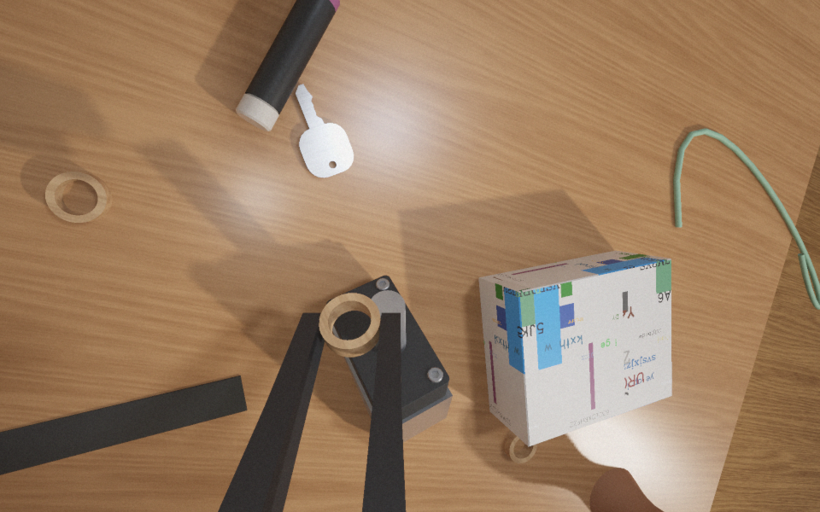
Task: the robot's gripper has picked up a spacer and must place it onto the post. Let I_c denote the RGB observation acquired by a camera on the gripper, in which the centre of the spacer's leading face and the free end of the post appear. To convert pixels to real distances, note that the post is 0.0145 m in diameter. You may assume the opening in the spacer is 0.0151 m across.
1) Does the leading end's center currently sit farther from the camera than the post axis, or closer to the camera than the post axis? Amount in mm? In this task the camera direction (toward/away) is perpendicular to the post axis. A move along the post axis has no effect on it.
closer, 10.7 mm
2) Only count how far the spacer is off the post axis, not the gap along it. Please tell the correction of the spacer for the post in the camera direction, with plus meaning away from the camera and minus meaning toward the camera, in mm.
+10.7 mm
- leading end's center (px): (352, 329)
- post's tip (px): (387, 306)
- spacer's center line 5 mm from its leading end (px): (350, 323)
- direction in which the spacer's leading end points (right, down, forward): [0.03, 0.56, 0.83]
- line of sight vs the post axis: 27°
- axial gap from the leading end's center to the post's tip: 8.1 mm
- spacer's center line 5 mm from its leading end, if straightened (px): (351, 323)
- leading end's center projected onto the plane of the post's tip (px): (355, 338)
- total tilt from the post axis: 2°
